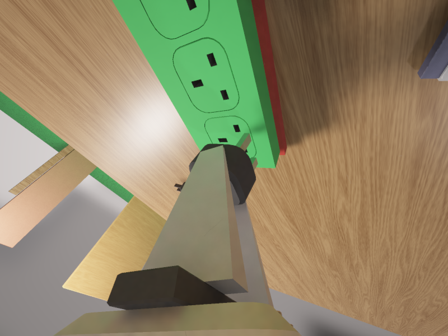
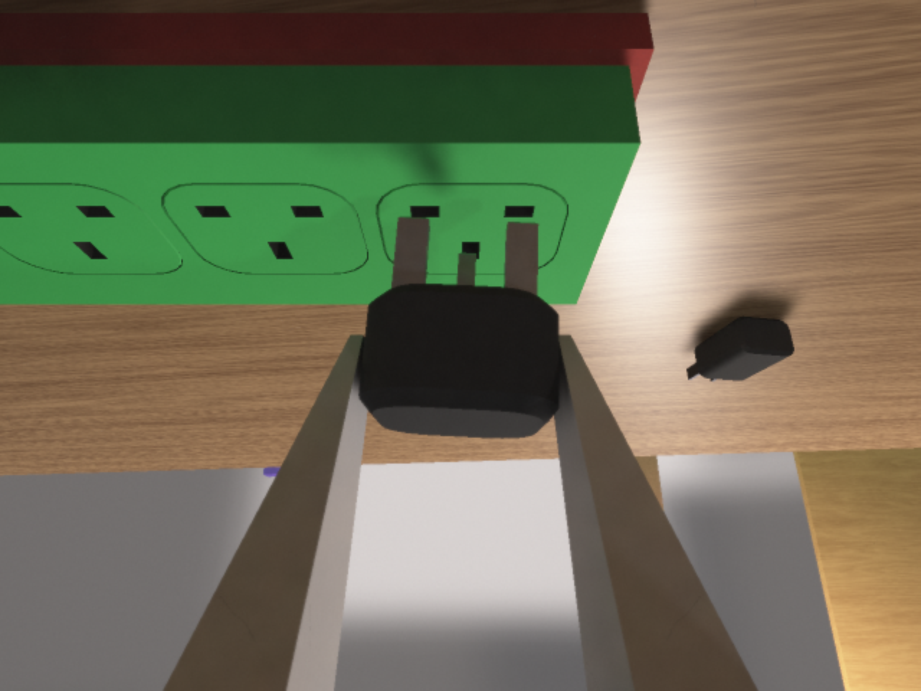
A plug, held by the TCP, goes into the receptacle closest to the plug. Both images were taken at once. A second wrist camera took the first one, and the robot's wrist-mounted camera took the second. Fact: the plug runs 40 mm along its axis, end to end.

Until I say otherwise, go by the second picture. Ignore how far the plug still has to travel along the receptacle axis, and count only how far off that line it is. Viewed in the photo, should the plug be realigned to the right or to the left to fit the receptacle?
Right
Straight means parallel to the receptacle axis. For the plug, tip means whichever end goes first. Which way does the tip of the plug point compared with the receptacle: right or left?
Right
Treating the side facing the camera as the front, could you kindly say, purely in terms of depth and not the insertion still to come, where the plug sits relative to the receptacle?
In front of it
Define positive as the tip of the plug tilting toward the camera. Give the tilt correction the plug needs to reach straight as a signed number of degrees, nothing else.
-5
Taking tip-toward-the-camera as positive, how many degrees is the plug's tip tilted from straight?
5 degrees
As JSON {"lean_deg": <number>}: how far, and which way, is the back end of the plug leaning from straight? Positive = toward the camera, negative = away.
{"lean_deg": -5}
